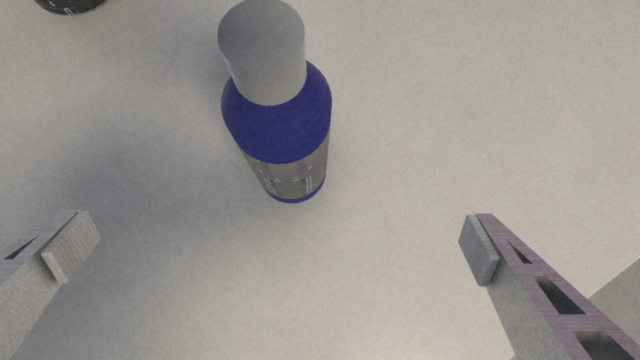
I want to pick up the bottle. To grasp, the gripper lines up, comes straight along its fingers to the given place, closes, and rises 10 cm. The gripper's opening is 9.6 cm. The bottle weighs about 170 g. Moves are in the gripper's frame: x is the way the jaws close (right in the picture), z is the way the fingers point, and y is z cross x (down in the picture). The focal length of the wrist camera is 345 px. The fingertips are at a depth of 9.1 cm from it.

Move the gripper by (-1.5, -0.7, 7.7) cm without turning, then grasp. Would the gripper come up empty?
No
